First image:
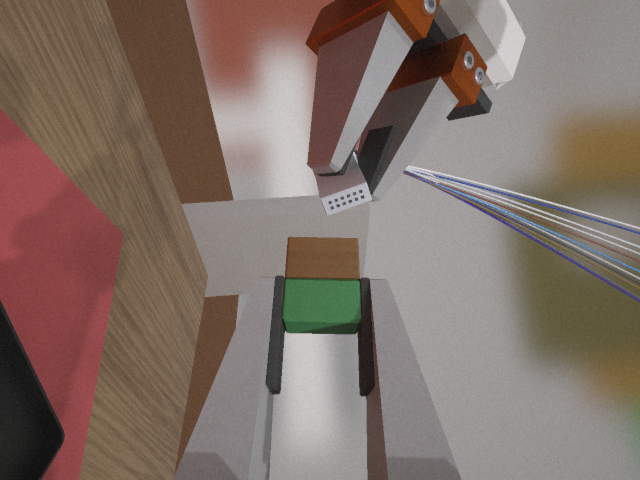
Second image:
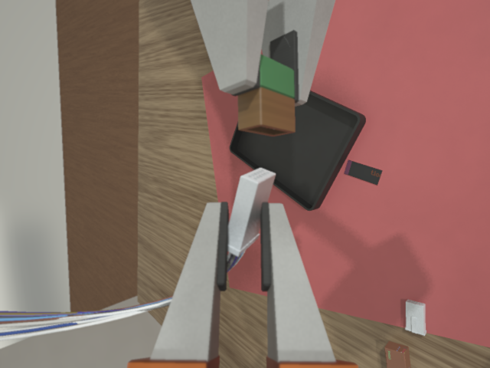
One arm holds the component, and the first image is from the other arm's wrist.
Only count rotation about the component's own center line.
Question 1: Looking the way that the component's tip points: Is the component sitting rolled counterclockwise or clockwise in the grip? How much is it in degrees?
28.3° counterclockwise
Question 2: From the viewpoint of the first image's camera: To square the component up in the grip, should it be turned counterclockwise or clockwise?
counterclockwise
